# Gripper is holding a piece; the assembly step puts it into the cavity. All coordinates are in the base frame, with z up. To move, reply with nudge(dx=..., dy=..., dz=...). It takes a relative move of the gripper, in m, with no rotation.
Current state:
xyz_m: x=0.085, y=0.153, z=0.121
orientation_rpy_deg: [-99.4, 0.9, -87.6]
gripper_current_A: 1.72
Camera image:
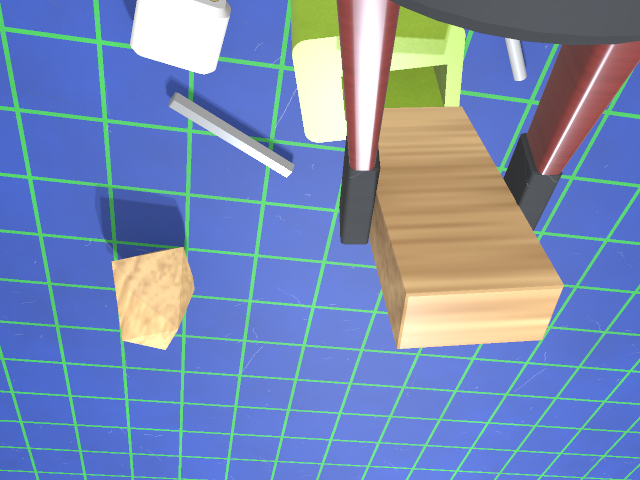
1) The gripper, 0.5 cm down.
nudge(dx=0.000, dy=0.000, dz=-0.005)
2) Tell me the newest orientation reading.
[-99.4, 0.9, -87.6]
